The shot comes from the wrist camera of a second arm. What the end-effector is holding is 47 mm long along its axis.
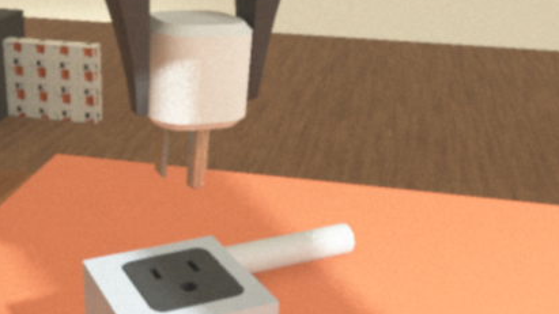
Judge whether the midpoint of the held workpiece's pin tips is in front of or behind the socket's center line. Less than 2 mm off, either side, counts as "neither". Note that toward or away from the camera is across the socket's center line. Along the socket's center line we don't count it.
neither
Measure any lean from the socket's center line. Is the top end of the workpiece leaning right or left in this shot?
Right.
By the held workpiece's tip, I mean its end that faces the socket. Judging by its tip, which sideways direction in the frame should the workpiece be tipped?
Right
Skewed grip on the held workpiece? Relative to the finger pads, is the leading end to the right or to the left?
Left
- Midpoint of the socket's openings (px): [180, 277]
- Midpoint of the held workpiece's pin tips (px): [186, 178]
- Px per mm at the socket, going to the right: 3.2
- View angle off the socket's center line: 60 degrees
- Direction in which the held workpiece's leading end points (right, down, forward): [-0.05, 0.94, 0.34]
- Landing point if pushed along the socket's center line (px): [185, 276]
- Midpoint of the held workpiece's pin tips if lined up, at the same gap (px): [181, 179]
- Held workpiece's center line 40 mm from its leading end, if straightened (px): [188, 44]
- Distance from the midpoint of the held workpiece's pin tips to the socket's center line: 1.6 mm
